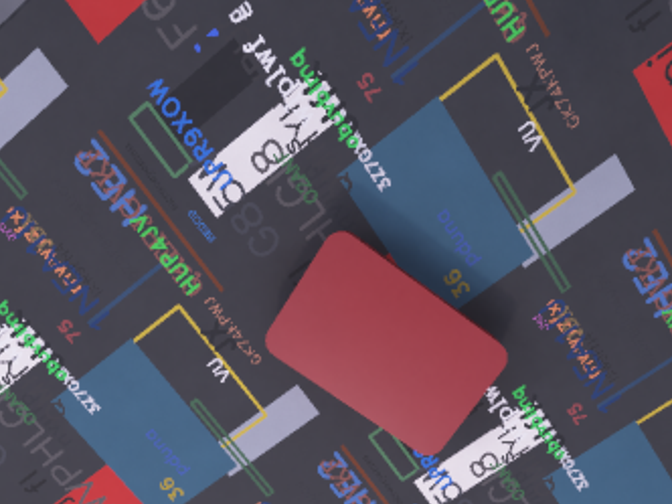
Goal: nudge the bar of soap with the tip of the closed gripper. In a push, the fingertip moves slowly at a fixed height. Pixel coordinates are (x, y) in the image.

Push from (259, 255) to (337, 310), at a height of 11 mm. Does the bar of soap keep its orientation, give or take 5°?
Yes
